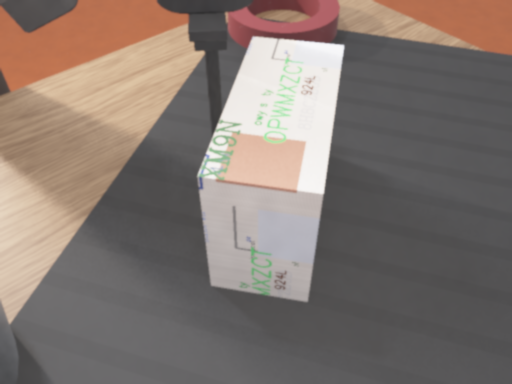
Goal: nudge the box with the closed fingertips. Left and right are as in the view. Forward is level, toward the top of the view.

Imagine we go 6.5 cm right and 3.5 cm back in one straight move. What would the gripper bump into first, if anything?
The box
